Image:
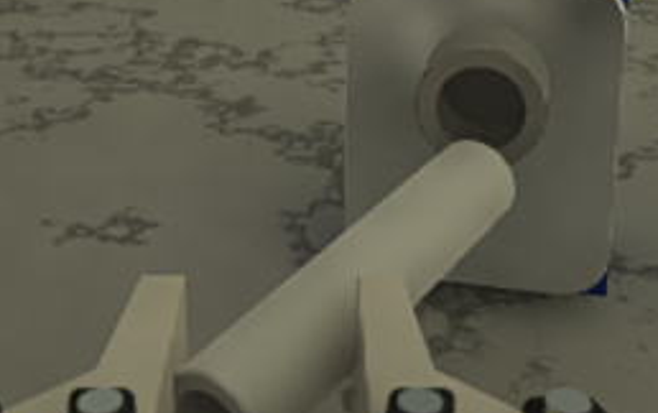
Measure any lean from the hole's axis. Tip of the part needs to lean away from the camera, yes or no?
Yes

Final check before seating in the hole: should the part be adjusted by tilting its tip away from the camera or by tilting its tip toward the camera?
It should be adjusted by tilting its tip 4.9° away from the camera.

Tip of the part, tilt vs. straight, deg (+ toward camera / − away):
4.9°

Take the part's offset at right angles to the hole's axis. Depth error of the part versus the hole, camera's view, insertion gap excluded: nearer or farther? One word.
farther

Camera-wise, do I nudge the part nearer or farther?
nearer

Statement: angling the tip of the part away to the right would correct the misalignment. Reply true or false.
false

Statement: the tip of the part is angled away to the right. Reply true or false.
true

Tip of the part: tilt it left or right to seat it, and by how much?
Left by 20.4°
